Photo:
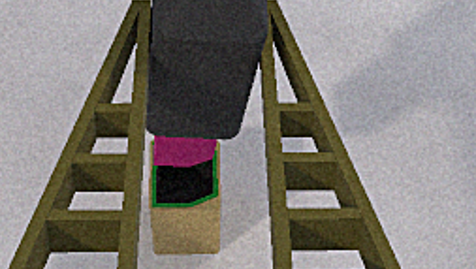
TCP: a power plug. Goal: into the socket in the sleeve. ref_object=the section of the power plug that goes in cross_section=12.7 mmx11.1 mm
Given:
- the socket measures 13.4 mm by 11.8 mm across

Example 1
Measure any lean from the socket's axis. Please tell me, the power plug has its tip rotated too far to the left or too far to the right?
Too far to the left.
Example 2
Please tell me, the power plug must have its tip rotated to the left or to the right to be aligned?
To the right.
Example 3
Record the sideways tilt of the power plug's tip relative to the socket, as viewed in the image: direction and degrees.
Left, 7°
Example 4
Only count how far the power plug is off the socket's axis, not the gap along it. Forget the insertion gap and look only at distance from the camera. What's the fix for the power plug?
Move it away from the camera.
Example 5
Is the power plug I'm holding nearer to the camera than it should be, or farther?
It's nearer than it should be.
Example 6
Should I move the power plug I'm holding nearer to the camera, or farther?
I should move it farther.
